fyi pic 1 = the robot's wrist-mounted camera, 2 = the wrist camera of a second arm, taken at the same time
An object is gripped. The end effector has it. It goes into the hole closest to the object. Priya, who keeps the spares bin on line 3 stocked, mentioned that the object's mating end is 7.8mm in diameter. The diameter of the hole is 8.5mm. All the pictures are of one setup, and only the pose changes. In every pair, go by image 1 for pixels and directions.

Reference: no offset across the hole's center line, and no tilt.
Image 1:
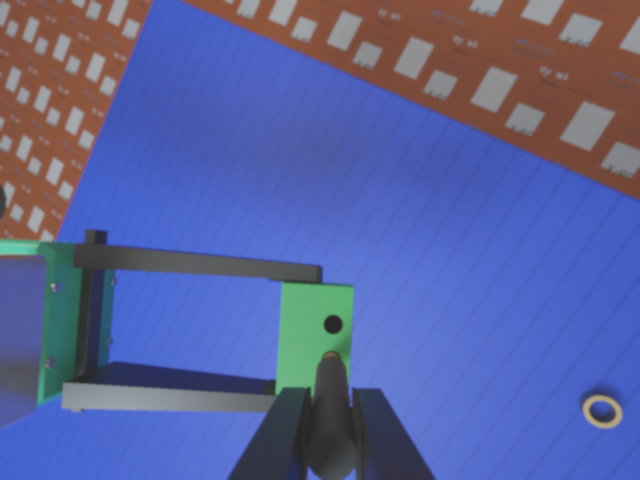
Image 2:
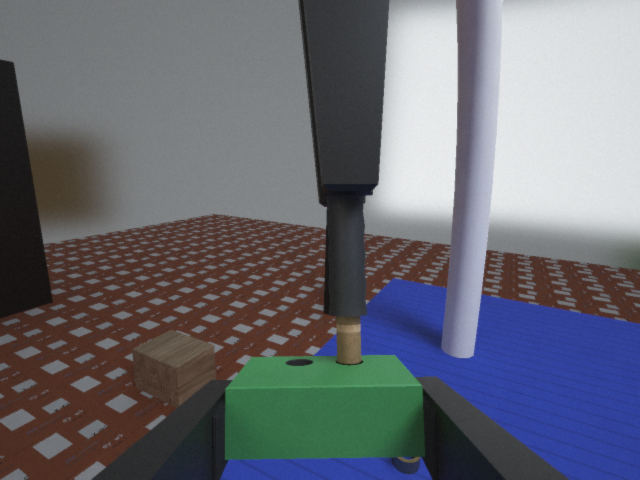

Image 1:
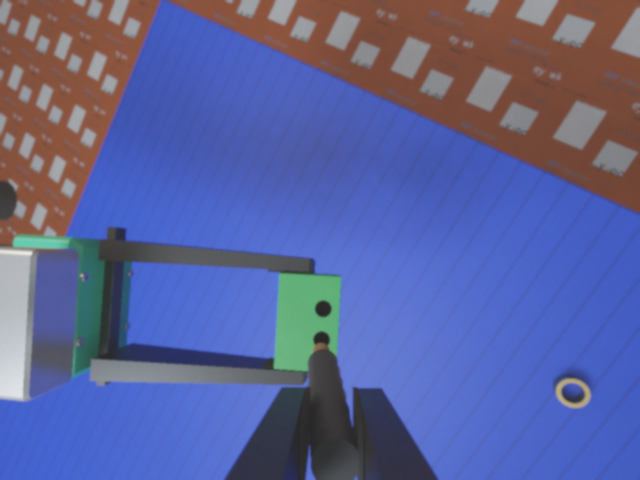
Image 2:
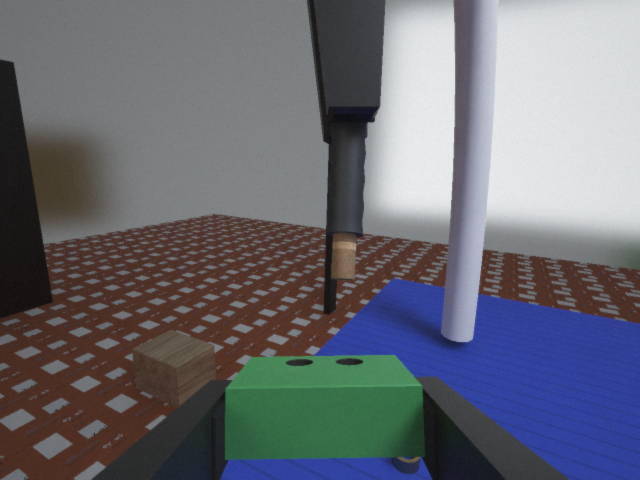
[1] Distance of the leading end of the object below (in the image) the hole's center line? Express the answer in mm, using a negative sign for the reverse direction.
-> -1
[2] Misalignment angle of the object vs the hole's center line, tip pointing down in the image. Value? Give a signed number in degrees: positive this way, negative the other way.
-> -4
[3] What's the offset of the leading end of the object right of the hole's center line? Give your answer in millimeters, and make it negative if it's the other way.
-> 0
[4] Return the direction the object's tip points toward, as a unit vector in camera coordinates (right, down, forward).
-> [-0.04, -0.04, 1.00]

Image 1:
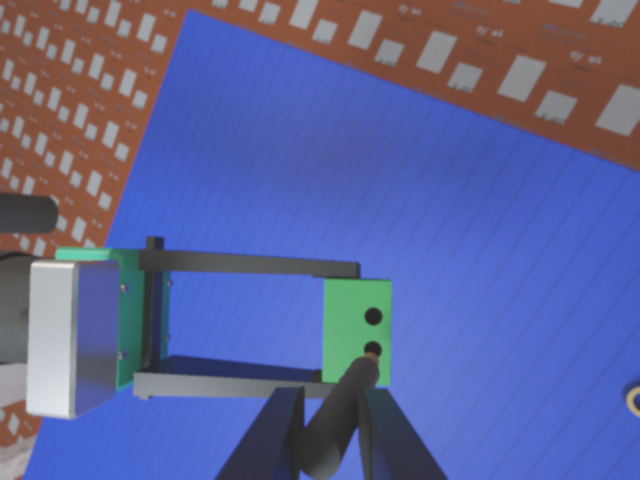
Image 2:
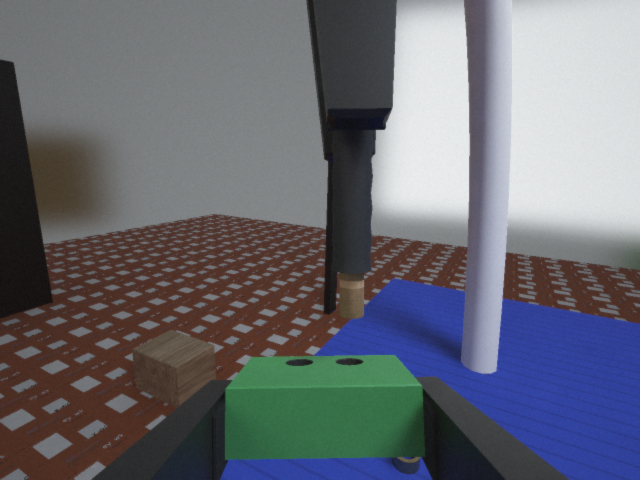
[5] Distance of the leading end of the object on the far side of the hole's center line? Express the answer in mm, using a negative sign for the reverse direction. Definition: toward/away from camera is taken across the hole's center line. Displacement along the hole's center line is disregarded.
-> +1
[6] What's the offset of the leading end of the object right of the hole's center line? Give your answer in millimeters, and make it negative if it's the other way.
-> -2
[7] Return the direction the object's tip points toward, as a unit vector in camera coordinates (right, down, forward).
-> [0.31, 0.03, 0.95]

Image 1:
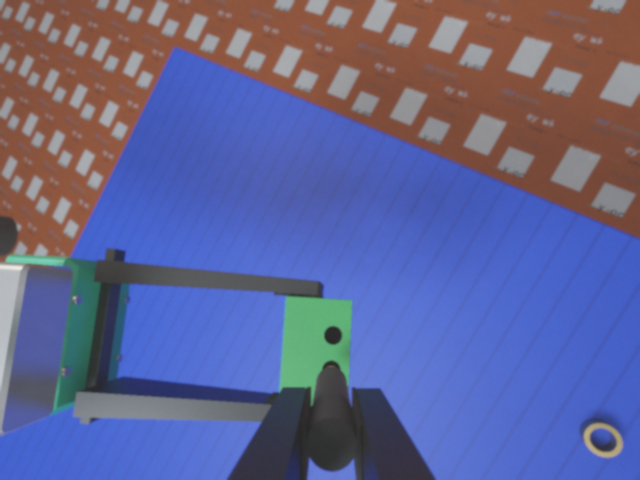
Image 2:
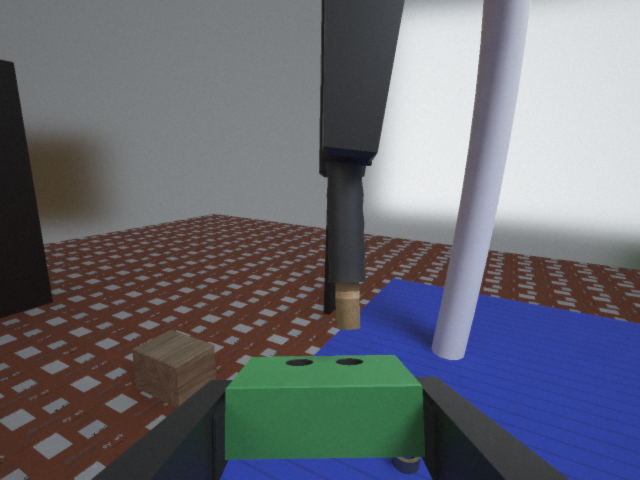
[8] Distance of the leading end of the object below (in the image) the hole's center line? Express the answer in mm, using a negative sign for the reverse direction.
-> 0
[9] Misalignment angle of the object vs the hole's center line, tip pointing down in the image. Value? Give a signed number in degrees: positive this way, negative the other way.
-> 0
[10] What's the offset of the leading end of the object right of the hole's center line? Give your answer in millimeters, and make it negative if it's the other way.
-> 0
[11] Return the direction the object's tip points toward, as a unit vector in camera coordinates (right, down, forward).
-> [0.03, 0.15, 0.99]
